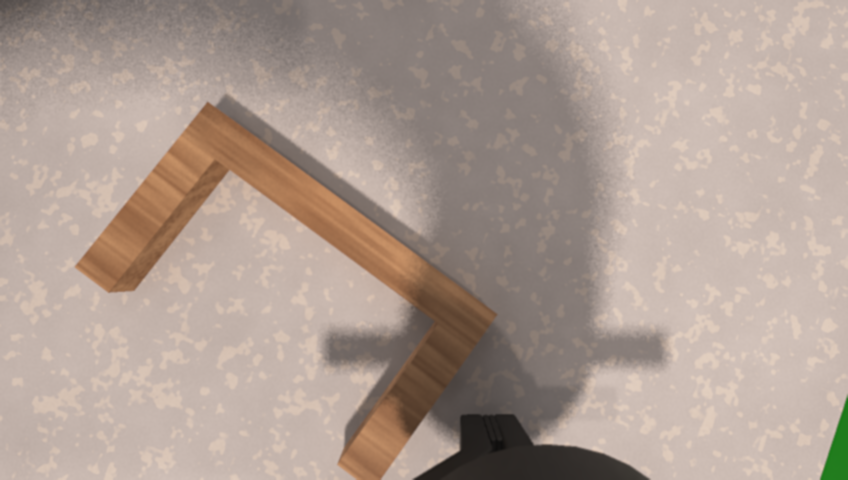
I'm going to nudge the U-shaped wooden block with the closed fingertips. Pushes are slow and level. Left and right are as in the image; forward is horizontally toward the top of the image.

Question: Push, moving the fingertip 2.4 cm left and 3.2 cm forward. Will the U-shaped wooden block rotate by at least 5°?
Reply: No.

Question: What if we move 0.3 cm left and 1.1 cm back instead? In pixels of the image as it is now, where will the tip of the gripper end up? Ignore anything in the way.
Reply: (478, 467)
